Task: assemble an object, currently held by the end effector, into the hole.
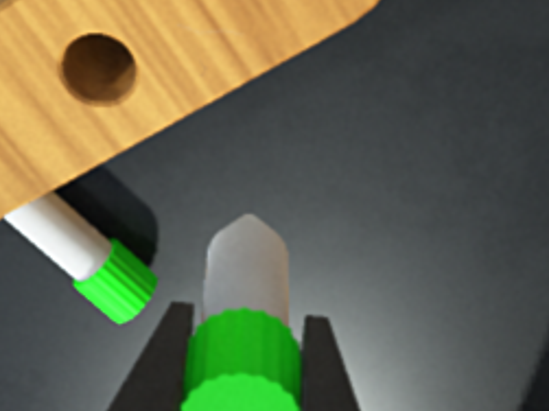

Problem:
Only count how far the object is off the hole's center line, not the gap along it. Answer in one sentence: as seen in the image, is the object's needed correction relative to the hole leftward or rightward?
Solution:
Its needed correction is leftward.
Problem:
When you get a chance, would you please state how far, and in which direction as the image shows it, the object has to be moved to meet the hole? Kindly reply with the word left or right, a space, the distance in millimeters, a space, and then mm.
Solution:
left 25 mm
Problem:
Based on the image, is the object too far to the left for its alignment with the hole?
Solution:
No
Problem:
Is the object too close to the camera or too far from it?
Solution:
Too far
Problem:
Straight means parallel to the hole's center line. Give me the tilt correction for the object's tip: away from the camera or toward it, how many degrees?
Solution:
Toward the camera, 5°
